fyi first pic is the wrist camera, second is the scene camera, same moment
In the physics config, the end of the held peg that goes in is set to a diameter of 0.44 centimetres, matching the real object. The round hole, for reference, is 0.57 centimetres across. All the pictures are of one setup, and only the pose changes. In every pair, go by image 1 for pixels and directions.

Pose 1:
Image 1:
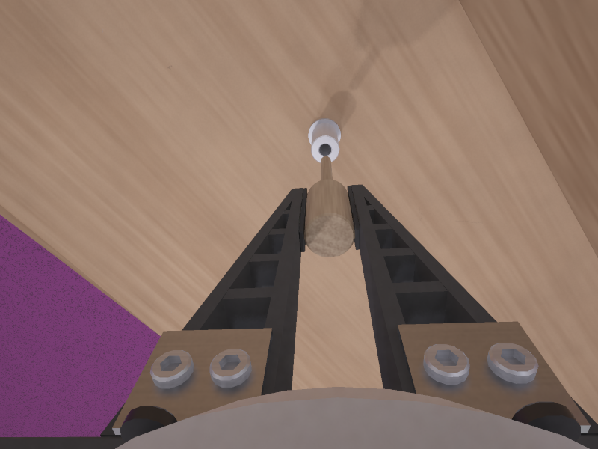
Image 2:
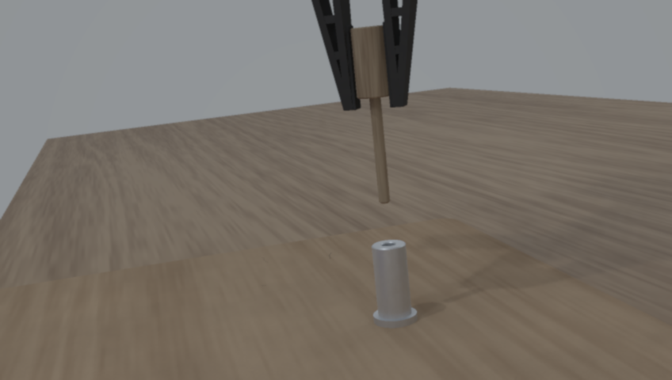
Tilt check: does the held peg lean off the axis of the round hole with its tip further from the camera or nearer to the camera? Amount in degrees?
0°

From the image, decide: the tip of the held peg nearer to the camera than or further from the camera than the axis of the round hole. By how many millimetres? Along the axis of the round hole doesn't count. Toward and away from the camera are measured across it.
0.0 mm
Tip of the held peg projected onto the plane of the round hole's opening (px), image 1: (325, 150)

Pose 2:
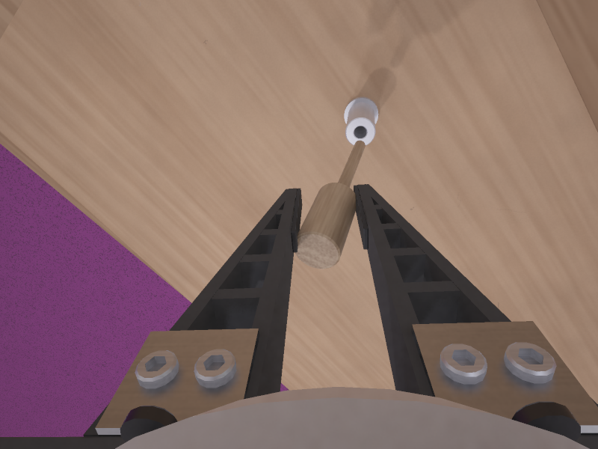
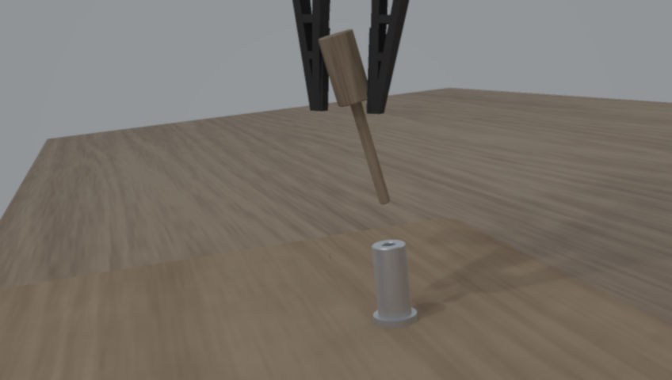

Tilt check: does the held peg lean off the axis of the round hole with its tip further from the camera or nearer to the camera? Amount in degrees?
Nearer, 7°

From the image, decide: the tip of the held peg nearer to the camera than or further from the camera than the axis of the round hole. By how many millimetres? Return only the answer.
Nearer, 0.2 mm
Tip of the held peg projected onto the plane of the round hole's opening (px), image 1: (360, 132)
